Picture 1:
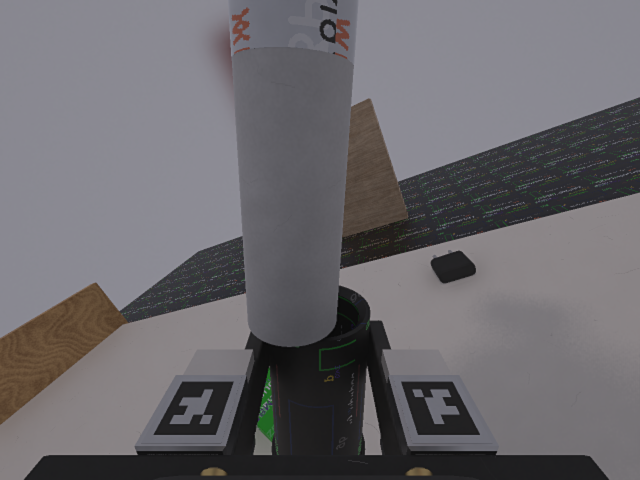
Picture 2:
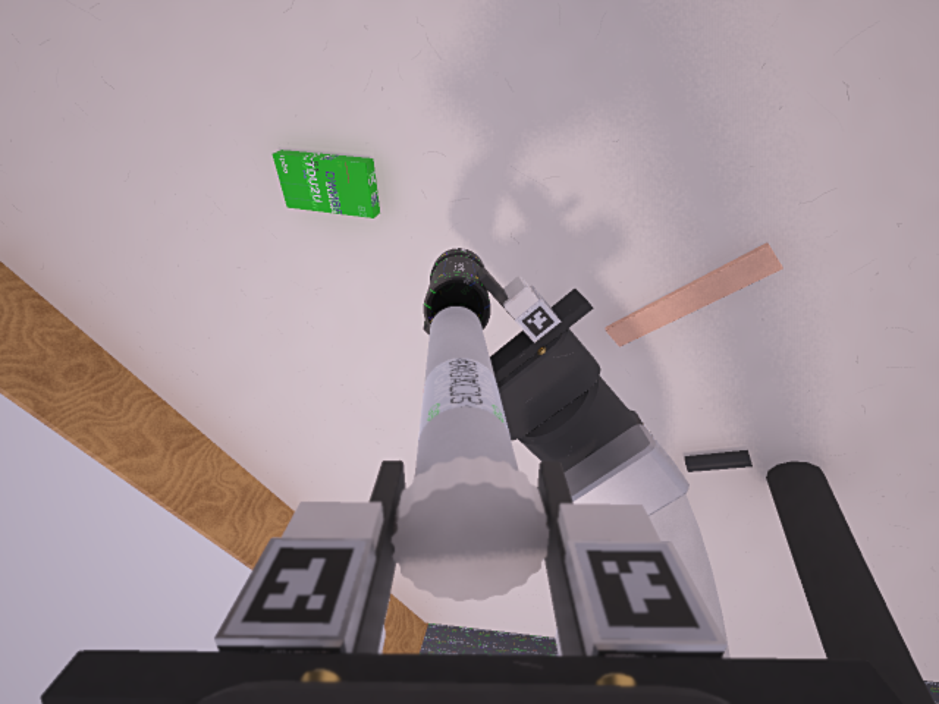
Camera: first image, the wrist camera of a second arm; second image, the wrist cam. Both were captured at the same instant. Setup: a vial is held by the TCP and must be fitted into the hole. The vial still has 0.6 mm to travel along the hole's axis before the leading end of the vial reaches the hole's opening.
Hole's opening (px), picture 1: [318, 307]
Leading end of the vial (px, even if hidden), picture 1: [292, 318]
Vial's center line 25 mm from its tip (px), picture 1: [293, 238]
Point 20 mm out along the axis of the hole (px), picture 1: [317, 248]
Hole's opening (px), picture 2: [457, 310]
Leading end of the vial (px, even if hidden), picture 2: [456, 330]
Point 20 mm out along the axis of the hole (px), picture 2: [456, 323]
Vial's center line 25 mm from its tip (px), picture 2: [457, 349]
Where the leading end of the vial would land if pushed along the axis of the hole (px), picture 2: [456, 330]
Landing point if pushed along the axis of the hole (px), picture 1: [292, 320]
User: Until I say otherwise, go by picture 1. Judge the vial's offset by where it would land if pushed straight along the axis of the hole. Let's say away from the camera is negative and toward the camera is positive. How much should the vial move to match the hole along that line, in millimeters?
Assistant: -6.8 mm
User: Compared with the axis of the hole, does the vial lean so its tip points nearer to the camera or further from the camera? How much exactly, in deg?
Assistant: 1° further
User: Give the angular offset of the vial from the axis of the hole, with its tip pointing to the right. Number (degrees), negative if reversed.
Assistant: -2
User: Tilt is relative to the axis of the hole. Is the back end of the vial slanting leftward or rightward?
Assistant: It slants rightward.
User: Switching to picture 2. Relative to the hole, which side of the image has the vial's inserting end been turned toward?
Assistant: Left
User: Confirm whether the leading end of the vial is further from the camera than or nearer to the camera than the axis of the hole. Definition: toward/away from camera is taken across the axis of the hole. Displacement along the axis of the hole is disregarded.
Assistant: Further
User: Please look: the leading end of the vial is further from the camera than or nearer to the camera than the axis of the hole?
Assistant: Further
